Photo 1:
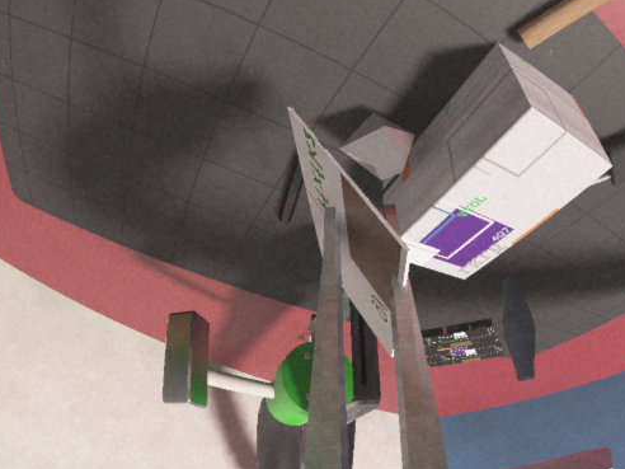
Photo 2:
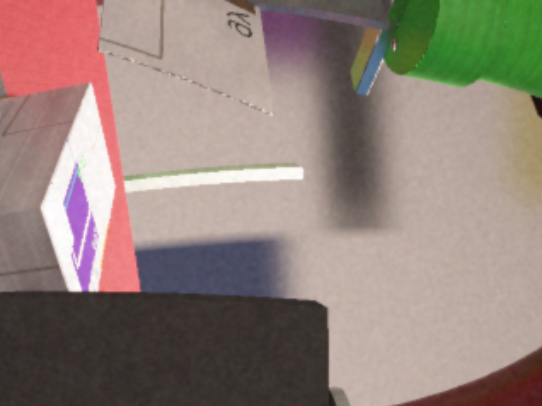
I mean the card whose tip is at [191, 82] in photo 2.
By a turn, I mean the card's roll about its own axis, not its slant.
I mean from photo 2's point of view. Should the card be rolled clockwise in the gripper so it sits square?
no
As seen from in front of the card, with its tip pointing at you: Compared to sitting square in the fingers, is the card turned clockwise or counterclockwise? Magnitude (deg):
clockwise, 30°
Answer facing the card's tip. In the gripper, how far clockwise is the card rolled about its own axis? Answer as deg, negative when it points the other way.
30
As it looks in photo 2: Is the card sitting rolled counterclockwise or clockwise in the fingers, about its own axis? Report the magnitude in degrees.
clockwise, 30°
